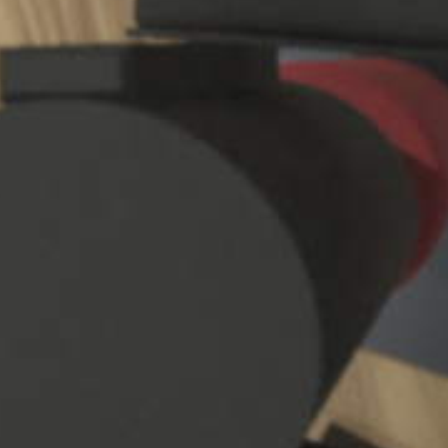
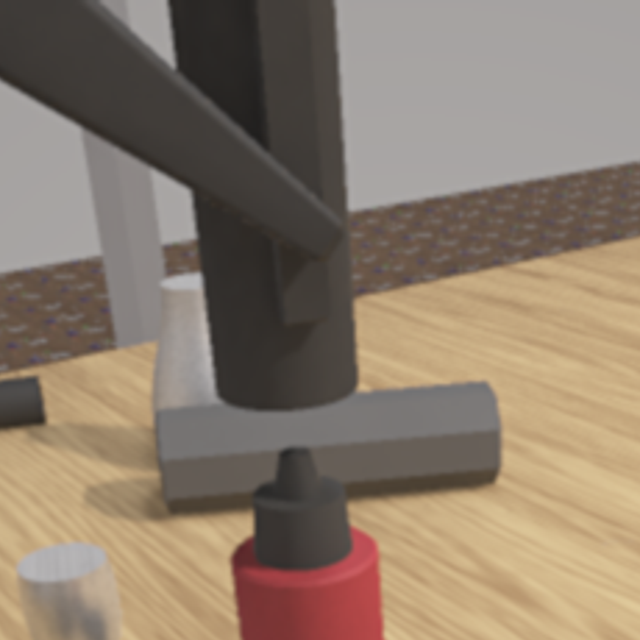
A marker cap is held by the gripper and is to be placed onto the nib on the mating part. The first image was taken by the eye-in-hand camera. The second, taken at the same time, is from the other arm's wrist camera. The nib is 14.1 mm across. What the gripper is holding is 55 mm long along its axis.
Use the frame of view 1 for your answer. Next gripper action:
It's lined up and straight, so guide it straight on.
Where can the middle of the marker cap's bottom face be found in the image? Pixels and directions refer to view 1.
[263, 210]
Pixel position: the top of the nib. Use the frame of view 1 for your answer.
[277, 202]
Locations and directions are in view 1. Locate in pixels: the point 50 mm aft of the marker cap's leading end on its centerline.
[94, 309]
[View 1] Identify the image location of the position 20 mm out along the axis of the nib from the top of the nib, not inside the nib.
[236, 228]
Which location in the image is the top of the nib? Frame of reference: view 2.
[294, 451]
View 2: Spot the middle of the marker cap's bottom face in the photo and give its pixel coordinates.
[287, 388]
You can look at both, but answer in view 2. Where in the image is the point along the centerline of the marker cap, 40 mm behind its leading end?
[256, 47]
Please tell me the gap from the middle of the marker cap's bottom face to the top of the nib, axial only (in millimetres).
8.8 mm
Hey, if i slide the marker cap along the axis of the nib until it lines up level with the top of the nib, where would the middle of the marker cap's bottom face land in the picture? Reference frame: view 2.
[293, 452]
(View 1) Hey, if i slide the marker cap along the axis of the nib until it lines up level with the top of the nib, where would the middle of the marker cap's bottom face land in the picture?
[279, 200]
